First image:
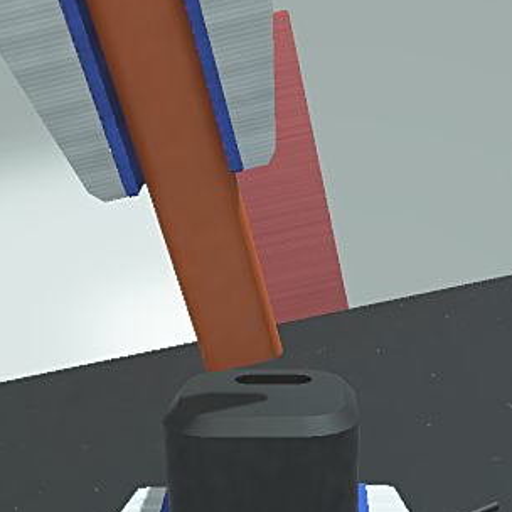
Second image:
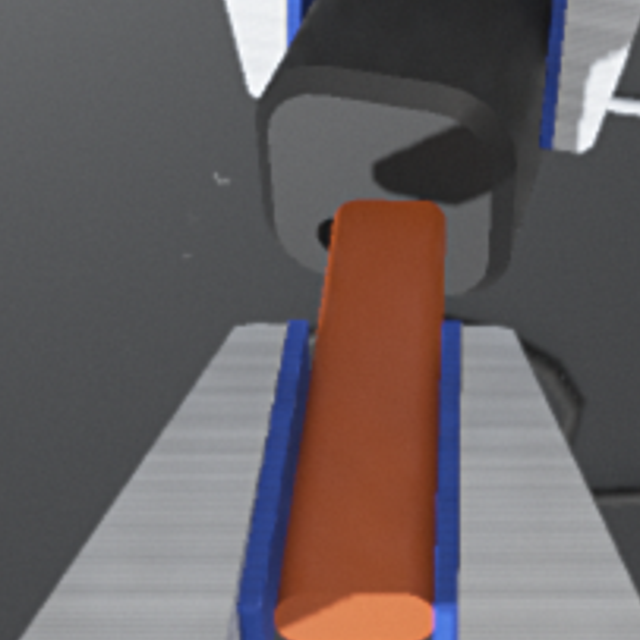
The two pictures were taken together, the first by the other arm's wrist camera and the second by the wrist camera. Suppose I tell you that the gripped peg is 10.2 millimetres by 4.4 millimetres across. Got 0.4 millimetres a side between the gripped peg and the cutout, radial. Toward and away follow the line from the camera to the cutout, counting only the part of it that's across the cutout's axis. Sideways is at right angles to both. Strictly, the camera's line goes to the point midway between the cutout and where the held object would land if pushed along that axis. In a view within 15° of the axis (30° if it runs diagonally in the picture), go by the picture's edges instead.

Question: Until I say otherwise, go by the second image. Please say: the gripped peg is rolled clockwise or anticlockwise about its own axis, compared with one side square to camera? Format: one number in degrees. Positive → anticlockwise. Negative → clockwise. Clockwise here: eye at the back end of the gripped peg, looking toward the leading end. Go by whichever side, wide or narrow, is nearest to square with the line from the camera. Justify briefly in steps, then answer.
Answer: Across its leading end, its midline runs from [334, 220] to [445, 221]
Square to the camera, that would run from [335, 216] to [445, 226]
So it's rolled about 5° anticlockwise
So: 5
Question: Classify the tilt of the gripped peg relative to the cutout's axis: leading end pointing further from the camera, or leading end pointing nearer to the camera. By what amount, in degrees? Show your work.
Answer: Leading end at [390, 221]
30 mm back along its center line: [372, 425]
If it were straight, that would be at [286, 468]
The difference has a component of 58.6 px nearer to the camera
At about 8.28 px/mm, that's 58.6 / 8.28 = 7.1 mm
Its back end leans asin(7.1 / 30) = 14° that way, so its leading end points further from the camera
So: 14° further
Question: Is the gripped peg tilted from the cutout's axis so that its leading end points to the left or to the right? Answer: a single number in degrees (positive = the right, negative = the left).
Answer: -9
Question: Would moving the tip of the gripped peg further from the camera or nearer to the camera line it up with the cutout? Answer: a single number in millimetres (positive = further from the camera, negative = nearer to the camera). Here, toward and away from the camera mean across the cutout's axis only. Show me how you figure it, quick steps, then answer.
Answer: The second image: leading end at [390, 221], cutout at [370, 243]
The first image: leading end at [244, 359], cutout at [273, 379]
Let g be the gap along the axis, d the offset away from the second image's camera, and s the offset to the right in the second image
s ≈ 0.9 mm
In the second image it looks -2.5 mm out along the axis: 0.7 g + 0.72 d = -2.5
In the first image it looks 2.7 mm out along the axis: 0.96 g + 0.25 d + 0.09 s = 2.7
Solving: g = 4.9 mm, d = -8.2 mm
So: 8.2
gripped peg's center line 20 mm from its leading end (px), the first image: [198, 204]
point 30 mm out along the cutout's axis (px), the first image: [268, 149]
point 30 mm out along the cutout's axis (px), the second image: [270, 476]
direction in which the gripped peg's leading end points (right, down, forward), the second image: [-0.03, -0.53, 0.85]
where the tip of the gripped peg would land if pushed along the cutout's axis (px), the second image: [403, 188]
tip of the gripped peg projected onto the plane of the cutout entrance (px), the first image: [245, 394]
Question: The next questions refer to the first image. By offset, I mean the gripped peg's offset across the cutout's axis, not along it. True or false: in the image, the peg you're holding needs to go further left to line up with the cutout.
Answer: False
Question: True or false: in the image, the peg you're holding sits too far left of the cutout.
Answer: True
